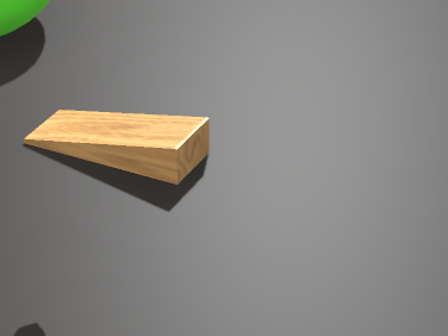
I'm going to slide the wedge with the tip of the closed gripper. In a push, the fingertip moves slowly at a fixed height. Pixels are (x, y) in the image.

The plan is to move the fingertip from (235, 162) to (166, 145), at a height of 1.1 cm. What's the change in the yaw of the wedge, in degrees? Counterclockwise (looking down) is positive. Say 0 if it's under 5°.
0
